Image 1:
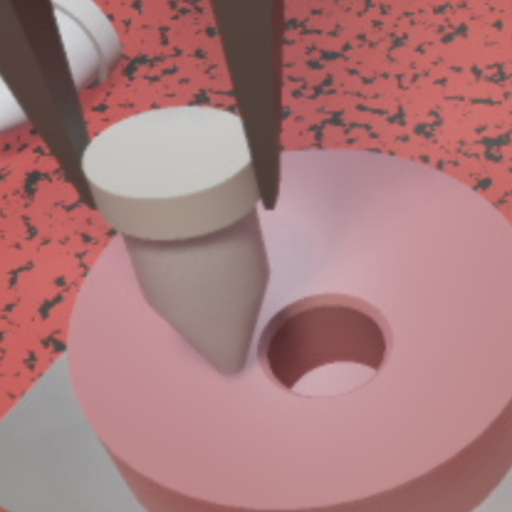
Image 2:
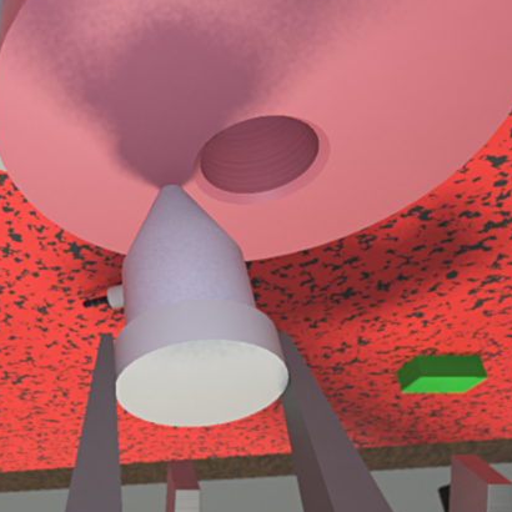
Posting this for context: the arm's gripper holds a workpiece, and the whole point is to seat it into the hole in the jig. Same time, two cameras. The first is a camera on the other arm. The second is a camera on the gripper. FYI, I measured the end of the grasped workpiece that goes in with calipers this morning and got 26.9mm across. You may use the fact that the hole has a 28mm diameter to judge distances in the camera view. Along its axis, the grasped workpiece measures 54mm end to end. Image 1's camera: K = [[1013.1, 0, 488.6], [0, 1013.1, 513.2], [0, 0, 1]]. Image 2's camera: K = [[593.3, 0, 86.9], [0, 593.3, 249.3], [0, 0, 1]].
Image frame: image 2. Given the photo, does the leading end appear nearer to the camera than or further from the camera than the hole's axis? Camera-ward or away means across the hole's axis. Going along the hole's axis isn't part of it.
Further
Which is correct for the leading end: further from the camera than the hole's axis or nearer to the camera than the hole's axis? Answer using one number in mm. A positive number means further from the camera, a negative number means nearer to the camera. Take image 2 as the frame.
+2.6
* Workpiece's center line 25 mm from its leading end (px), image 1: [205, 275]
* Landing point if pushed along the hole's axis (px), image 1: [233, 372]
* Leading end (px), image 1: [230, 365]
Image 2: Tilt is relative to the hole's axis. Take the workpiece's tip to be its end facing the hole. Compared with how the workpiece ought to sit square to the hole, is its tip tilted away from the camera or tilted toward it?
Away from the camera
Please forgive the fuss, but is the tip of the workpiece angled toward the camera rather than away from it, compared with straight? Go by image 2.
No
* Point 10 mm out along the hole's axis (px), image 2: [267, 196]
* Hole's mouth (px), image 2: [260, 164]
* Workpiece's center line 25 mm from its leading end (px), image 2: [182, 271]
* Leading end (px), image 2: [171, 194]
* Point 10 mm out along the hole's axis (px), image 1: [318, 315]
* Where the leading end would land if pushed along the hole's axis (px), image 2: [170, 186]
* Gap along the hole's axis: 2.6 mm
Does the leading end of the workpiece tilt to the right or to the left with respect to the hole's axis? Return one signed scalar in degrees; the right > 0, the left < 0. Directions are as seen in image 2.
-3
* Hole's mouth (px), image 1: [325, 344]
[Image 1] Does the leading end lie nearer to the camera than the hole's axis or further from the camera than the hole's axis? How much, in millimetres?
Nearer, 0.8 mm
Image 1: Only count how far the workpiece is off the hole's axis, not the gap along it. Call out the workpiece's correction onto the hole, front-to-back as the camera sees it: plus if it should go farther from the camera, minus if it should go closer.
+0.8 mm
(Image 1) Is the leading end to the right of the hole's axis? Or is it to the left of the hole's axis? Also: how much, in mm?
Left, 22.2 mm
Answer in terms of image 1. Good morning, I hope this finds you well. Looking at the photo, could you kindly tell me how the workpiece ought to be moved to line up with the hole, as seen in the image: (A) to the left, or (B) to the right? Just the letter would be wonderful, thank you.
B
